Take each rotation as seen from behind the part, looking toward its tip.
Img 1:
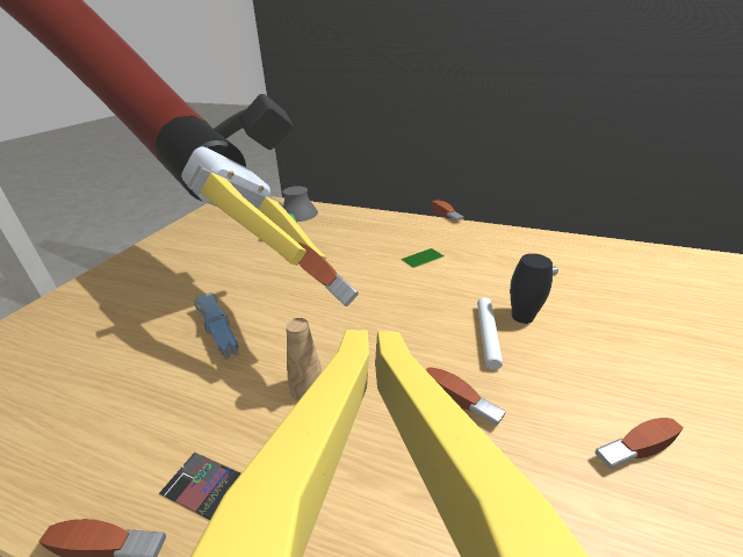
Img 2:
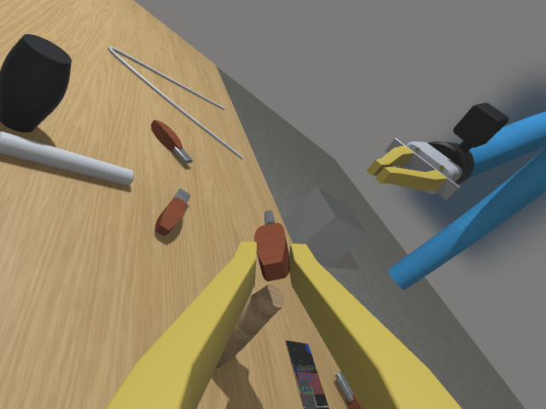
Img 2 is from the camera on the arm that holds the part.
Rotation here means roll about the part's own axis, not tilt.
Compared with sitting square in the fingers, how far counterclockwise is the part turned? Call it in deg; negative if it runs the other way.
15
